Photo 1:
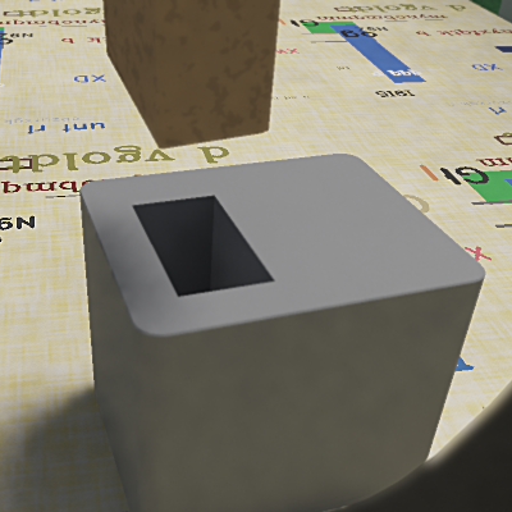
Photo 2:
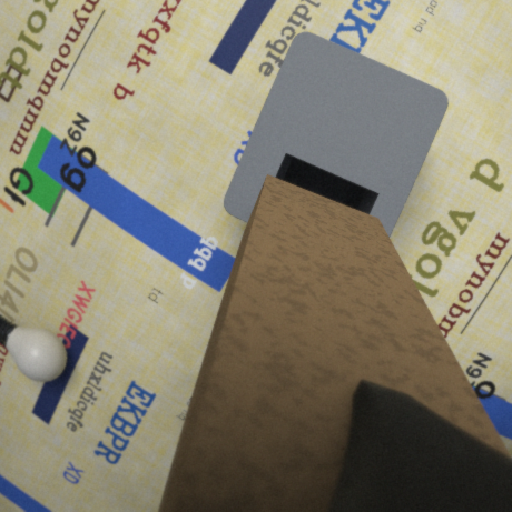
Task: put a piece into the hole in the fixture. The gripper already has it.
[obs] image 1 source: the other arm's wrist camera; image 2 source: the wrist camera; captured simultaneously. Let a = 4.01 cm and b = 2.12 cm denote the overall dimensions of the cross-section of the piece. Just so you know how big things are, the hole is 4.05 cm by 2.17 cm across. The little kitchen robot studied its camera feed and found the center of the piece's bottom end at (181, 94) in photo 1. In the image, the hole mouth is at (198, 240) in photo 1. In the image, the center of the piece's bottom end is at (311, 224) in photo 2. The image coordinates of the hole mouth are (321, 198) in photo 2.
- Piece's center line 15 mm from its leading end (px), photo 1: (181, 19)
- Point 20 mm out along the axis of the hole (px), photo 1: (200, 160)
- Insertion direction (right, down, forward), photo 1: [-0.04, 0.81, 0.59]
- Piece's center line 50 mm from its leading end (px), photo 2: (316, 281)
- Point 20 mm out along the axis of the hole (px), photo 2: (319, 206)
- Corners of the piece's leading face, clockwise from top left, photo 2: (269, 177), (374, 219), (351, 268), (248, 228)
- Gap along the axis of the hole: 35 mm
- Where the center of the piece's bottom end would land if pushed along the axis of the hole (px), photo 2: (316, 207)
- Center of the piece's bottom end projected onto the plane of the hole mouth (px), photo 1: (179, 242)

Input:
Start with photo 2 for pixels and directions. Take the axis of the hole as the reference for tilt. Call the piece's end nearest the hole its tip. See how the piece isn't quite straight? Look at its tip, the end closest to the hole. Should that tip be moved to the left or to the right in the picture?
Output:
Right

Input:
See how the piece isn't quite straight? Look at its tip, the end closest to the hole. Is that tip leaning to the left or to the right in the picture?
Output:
Left

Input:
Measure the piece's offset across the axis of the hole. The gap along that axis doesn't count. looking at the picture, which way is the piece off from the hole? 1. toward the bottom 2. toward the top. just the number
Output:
1

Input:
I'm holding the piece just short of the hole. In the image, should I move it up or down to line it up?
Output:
up

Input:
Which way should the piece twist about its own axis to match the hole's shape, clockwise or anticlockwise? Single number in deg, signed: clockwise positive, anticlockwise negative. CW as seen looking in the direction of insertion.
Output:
+1

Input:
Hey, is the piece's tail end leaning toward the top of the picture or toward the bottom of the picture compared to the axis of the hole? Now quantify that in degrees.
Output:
Down, 5 deg

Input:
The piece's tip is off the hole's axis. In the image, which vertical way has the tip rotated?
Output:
Up

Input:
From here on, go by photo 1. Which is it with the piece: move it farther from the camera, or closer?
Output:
Move it farther from the camera, 1 mm.
